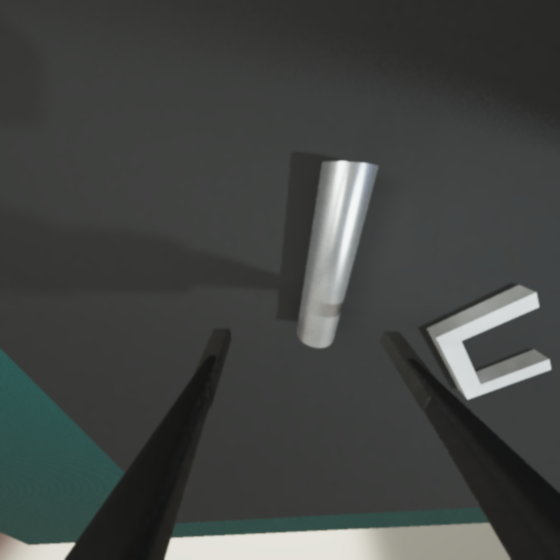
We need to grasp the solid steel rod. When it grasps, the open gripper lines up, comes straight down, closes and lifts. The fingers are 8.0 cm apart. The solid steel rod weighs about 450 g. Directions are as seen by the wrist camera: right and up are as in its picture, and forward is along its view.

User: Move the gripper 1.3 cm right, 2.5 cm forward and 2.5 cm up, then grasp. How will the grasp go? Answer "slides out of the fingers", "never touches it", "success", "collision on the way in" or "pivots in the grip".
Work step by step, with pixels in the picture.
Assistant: Open fingertips: (260, 285) and (381, 288)
Their height above the table: 1.0 cm
Way in: clear.
The fingers overlap it by 1.7 cm from their tips.
Width at the pads: 2.6 cm
Once gripped, the pads press on it head-on.
Weight: about 450 g
Center of mass: (328, 265), 1.6 cm horizontally from the middle of where it's gripped
The pads can hold that.
Answer: success
